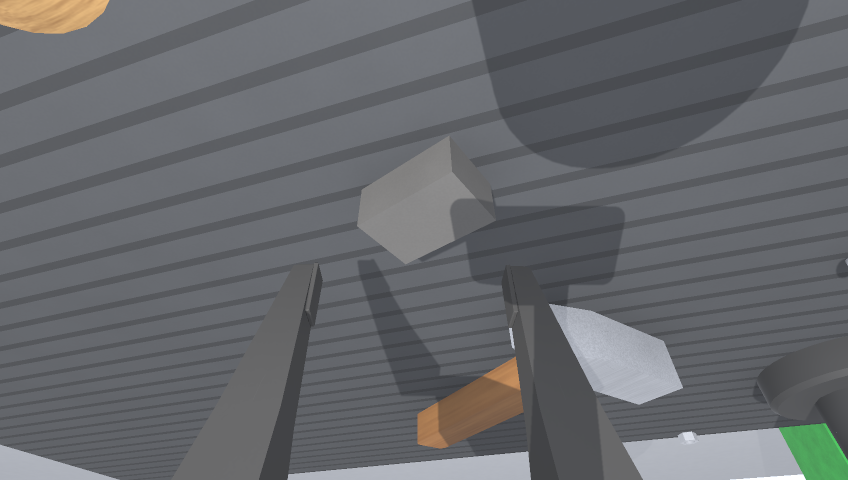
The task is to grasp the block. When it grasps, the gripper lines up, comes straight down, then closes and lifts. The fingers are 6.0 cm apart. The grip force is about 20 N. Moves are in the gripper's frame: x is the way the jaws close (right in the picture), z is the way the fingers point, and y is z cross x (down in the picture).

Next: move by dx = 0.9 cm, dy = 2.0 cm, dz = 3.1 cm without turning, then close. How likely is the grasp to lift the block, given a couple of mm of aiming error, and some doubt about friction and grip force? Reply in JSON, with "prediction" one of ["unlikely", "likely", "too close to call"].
{"prediction": "unlikely"}

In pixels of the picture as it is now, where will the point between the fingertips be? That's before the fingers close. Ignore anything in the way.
(435, 241)
